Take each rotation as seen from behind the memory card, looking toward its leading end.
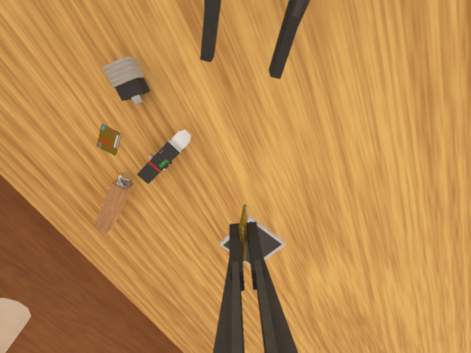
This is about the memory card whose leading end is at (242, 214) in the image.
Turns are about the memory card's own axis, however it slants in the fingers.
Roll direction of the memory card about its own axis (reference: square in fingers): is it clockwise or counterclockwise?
Counterclockwise
